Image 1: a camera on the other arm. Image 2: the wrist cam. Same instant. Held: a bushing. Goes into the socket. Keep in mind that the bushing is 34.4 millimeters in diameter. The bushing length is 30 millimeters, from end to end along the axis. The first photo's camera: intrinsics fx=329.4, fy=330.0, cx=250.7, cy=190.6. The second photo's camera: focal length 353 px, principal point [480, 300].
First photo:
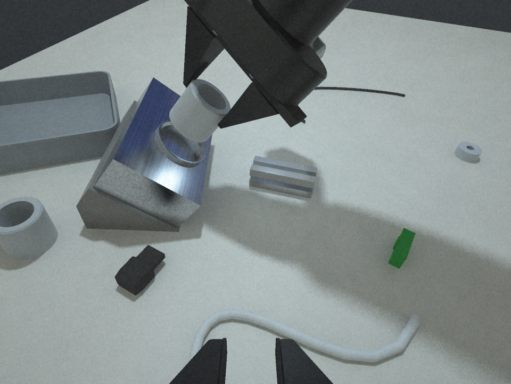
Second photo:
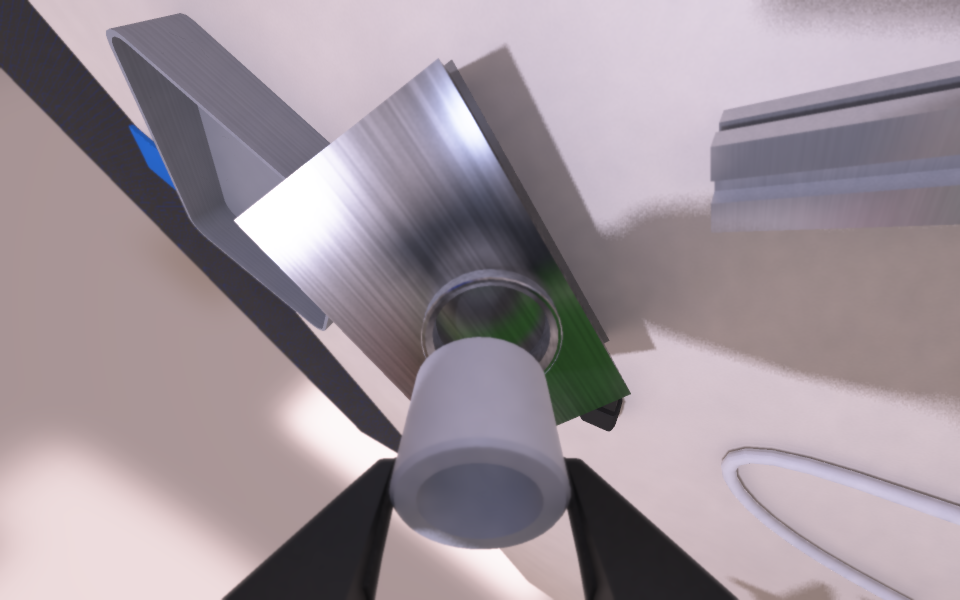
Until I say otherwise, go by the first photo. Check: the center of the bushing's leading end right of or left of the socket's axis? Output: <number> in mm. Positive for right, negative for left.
-4.1
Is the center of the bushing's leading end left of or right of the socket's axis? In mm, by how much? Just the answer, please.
Left, 4.1 mm
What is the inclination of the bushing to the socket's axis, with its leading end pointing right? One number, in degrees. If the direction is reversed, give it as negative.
1
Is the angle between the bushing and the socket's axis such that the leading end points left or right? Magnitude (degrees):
Right, 1°
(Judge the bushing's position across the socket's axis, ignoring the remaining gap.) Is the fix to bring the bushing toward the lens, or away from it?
Away from the lens, 2.1 mm.
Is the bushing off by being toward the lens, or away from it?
Toward the lens, 2.1 mm.
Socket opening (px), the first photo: [182, 141]
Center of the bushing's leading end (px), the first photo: [189, 124]
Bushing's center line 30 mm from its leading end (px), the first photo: [212, 96]
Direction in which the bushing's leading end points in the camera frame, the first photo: [-0.63, 0.54, 0.55]
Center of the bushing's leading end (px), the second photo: [480, 390]
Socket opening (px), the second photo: [491, 342]
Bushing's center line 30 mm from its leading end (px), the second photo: [479, 503]
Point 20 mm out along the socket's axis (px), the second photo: [493, 387]
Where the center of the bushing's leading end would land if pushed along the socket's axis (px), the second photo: [480, 351]
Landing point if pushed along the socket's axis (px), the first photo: [177, 139]
